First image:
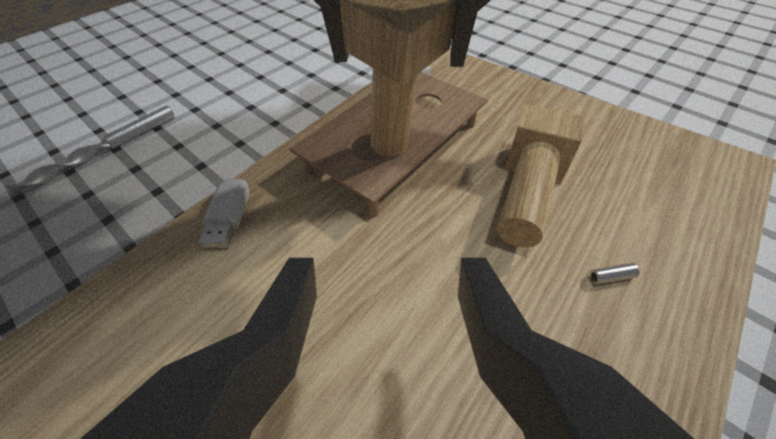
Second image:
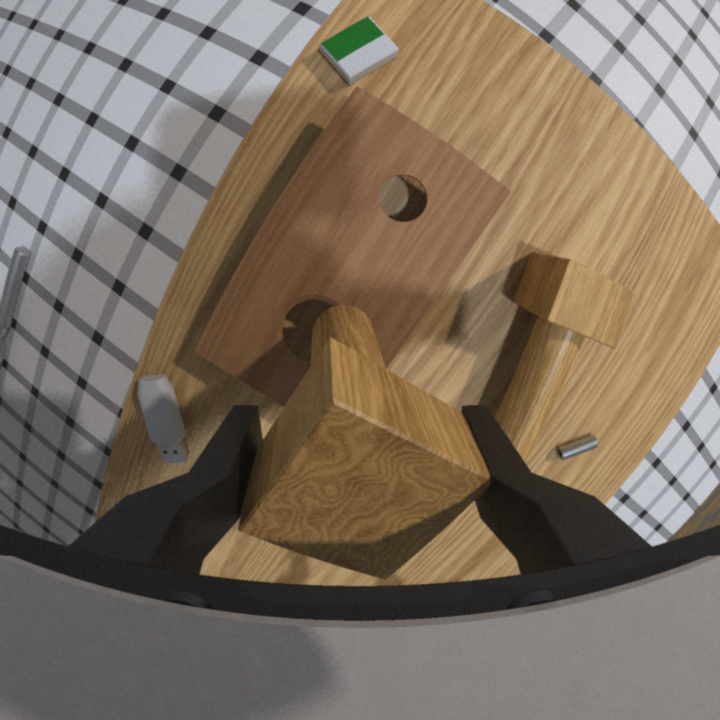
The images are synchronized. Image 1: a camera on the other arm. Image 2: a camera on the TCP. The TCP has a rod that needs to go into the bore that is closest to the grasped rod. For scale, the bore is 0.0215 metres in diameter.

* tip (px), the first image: (389, 142)
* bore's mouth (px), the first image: (371, 145)
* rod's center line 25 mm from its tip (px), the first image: (392, 105)
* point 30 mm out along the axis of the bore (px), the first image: (367, 95)
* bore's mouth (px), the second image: (313, 332)
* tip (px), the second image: (342, 333)
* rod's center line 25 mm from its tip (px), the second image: (347, 369)
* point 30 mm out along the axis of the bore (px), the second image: (300, 363)
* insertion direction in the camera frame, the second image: [0.00, -0.32, 0.95]
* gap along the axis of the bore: 2.7 mm
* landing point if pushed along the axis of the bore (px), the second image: (343, 331)
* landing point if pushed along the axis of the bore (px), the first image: (389, 146)

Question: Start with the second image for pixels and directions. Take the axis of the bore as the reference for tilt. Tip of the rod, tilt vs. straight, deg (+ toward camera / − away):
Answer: 5°

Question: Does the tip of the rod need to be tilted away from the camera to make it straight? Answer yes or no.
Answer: yes

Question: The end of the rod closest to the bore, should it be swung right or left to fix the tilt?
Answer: It should be swung right.

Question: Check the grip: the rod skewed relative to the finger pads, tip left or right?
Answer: left

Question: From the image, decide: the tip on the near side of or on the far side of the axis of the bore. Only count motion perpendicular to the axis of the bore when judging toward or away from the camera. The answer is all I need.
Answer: near side

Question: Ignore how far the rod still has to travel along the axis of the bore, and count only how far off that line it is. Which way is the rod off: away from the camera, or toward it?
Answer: toward

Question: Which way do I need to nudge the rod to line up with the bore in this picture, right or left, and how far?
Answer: Left, 9.1 mm
